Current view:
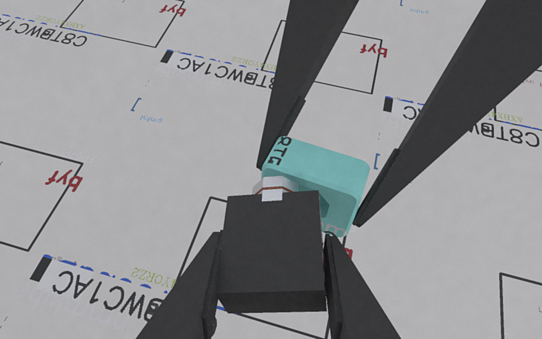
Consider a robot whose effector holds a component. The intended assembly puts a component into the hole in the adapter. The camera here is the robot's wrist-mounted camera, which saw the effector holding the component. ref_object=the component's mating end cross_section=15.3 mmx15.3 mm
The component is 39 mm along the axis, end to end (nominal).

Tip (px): (276, 189)
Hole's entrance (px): (303, 203)
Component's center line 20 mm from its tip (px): (274, 241)
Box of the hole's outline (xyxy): [280, 184, 328, 220]
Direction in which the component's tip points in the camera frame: [0.04, -0.76, 0.65]
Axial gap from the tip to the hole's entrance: 3.1 mm
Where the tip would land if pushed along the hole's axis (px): (279, 183)
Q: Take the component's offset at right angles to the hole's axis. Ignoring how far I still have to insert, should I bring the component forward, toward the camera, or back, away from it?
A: I should bring it back.
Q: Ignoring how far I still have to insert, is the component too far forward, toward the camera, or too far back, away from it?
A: It's too far forward.
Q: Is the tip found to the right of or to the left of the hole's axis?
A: Left
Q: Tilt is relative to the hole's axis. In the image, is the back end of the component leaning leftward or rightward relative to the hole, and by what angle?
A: Rightward, 20°
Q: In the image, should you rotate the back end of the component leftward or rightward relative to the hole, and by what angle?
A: Leftward, 20°
